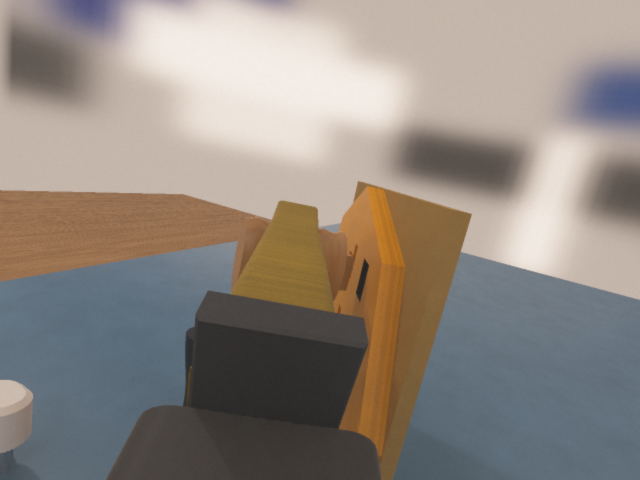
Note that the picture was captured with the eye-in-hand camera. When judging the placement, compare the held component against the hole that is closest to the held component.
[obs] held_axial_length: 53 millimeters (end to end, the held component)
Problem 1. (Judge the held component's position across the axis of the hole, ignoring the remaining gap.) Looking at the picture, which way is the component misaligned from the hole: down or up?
Up
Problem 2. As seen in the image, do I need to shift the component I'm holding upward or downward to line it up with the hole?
downward
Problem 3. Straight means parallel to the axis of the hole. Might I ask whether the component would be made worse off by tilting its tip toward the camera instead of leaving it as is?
No
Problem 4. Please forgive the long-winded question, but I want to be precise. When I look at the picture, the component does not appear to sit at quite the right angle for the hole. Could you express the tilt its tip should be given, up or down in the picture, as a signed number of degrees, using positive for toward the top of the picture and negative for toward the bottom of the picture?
-3°
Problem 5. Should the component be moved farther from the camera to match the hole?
No
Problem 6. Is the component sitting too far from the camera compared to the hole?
Yes
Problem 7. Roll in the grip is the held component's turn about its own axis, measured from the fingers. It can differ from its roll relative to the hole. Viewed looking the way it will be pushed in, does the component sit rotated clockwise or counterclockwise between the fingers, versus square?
counterclockwise
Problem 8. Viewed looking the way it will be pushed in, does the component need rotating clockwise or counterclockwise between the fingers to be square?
clockwise
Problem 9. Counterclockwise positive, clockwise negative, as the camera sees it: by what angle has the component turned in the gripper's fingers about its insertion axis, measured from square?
13°
